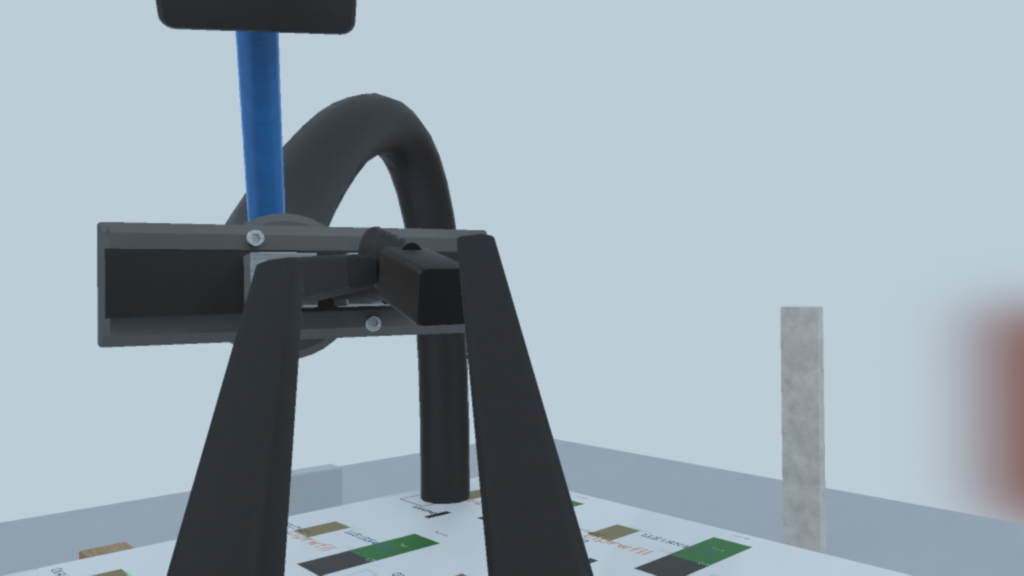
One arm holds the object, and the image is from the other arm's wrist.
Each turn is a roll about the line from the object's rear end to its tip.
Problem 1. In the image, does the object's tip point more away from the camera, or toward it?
Toward
